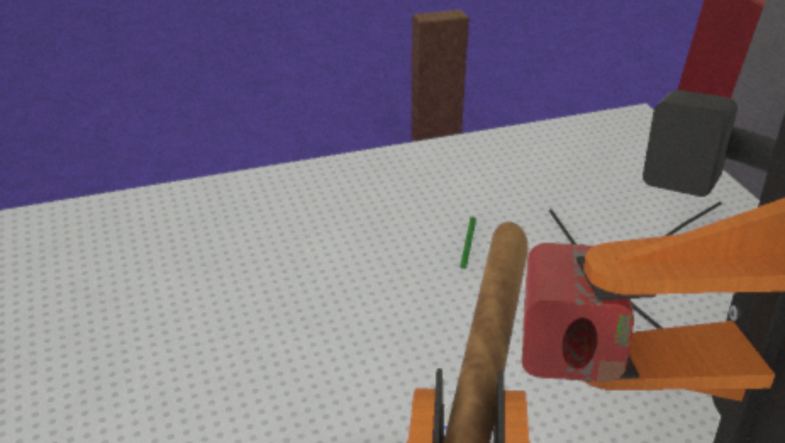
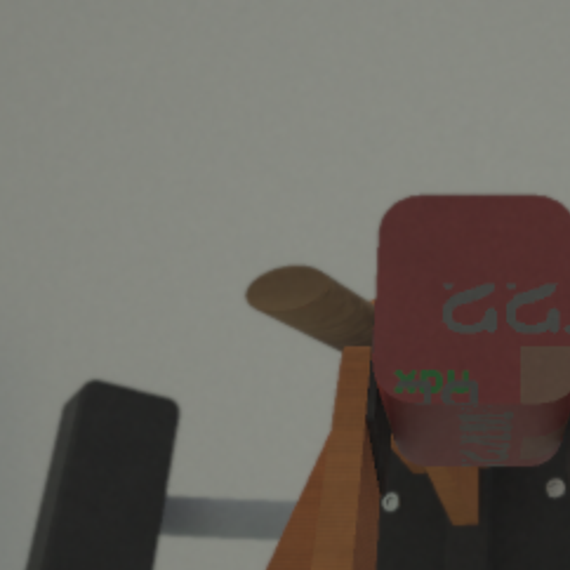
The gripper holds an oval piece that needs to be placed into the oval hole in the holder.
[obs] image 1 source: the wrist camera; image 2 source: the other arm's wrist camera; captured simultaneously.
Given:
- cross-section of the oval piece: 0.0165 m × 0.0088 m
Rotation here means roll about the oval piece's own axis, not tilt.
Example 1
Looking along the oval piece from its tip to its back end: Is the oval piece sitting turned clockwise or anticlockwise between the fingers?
Clockwise

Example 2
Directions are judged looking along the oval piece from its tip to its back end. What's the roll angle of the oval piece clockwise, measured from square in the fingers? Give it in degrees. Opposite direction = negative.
2
